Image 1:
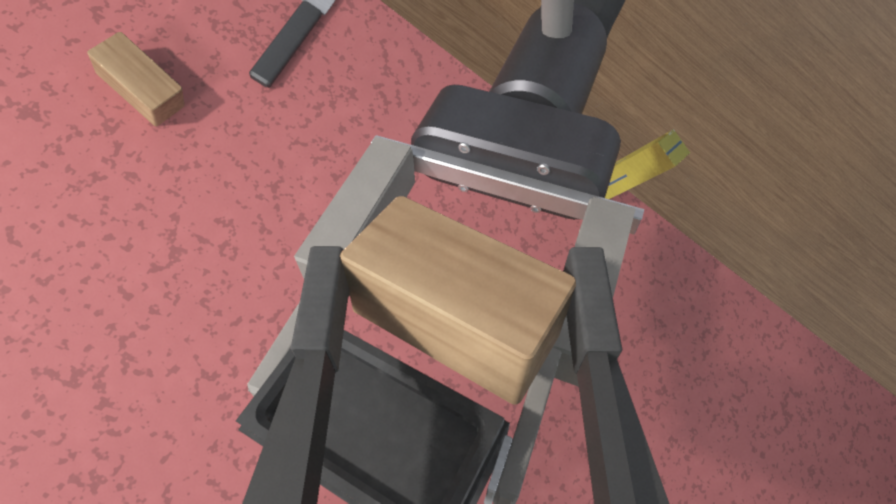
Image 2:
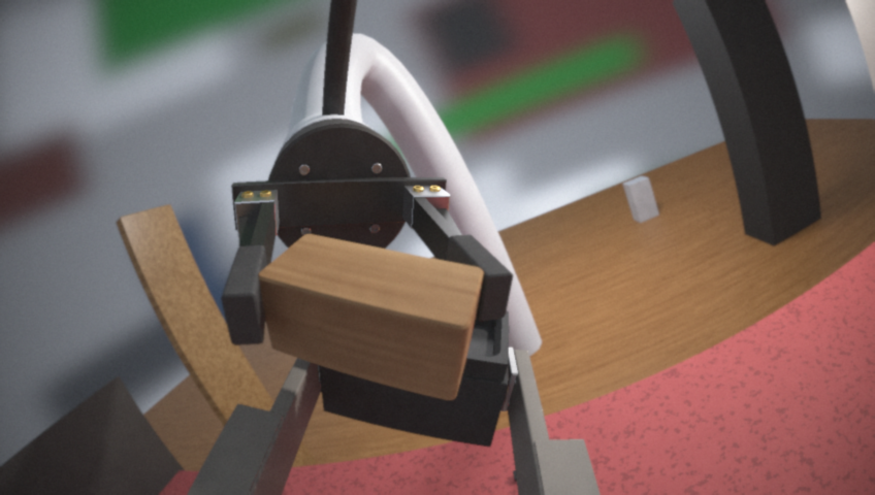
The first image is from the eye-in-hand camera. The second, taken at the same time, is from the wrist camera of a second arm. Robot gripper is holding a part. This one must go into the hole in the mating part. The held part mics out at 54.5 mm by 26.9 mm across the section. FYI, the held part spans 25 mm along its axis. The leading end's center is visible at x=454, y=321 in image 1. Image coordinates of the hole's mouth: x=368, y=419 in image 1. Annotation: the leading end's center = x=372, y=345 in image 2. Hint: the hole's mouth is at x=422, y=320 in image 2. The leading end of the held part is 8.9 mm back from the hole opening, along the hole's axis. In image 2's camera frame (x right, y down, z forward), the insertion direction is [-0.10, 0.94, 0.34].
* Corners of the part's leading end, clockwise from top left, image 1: x=404, y=252, x=558, y=332, x=516, y=405, x=353, y=310
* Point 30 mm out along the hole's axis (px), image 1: x=346, y=385
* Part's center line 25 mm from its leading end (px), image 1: x=456, y=267
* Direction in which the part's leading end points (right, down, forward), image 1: [-0.01, 0.64, 0.77]
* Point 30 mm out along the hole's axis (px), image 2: x=429, y=245
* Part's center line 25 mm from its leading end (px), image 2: x=371, y=273
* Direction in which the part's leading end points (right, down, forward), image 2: [-0.09, 0.88, 0.47]
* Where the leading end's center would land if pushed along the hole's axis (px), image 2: x=371, y=369
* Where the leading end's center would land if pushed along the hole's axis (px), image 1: x=455, y=333

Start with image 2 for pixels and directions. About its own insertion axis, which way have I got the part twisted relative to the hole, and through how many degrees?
Clockwise, through 3 degrees.

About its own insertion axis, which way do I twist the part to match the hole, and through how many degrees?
Counterclockwise, through 3 degrees.

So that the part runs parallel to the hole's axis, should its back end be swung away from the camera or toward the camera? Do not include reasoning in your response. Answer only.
Away

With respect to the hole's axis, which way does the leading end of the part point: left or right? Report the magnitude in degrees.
Right, 1°

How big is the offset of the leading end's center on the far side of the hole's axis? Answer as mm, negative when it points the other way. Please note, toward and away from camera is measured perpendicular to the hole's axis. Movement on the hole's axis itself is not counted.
-30.9

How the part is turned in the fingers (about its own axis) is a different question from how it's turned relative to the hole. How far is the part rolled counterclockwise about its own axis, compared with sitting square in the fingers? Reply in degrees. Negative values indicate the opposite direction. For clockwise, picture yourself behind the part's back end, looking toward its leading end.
-32

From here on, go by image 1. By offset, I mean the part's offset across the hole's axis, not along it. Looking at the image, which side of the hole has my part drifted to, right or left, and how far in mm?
Right, 30.7 mm

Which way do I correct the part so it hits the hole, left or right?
left
